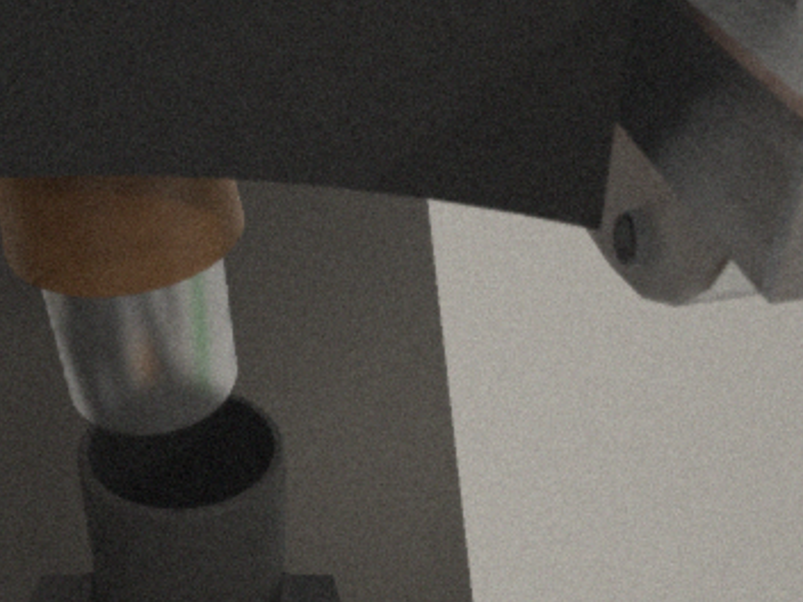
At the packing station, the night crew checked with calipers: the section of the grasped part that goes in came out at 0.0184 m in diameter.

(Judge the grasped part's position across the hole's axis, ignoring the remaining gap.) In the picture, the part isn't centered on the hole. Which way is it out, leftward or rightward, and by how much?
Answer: Leftward, 2.4 mm
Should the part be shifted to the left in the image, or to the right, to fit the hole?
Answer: It should be shifted to the right.
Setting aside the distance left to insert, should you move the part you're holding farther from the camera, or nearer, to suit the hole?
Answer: Nearer
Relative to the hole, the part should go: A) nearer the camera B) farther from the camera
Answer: A
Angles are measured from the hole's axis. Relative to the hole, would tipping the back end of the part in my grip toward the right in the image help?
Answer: Yes
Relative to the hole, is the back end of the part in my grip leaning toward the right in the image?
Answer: No
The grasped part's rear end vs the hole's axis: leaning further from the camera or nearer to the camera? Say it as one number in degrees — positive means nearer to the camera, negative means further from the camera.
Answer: +1
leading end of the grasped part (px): [154, 383]
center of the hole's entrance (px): [181, 446]
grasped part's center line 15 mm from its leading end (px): [131, 265]
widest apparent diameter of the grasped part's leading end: 159 px
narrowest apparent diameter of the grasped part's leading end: 95 px
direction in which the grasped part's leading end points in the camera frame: [0.07, 0.73, 0.68]
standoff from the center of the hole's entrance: 3.8 mm
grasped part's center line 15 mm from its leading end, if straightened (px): [143, 262]
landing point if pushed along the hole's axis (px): [157, 410]
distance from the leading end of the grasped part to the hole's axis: 7.0 mm
